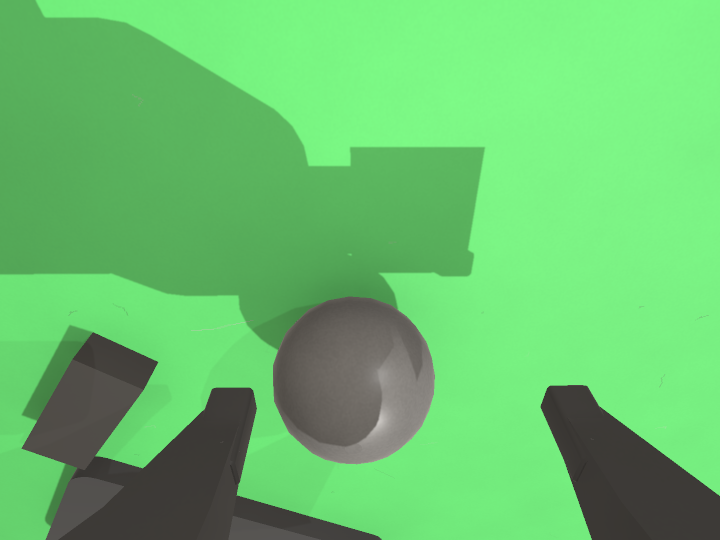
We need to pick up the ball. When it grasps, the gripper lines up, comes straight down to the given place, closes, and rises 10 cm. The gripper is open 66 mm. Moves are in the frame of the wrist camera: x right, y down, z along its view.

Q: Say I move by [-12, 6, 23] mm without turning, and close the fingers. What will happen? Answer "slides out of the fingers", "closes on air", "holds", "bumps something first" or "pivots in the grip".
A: holds

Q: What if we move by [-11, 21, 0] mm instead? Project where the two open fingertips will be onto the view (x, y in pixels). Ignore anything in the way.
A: [207, 488] and [495, 485]

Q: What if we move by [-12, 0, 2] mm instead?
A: [207, 395] and [489, 393]

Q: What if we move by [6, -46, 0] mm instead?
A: [281, 198] and [568, 197]

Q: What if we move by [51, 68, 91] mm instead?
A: [421, 489] and [570, 487]

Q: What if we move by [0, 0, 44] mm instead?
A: [288, 358] and [486, 357]

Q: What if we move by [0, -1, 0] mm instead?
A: [255, 393] and [542, 391]

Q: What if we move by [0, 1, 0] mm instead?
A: [255, 403] and [542, 401]
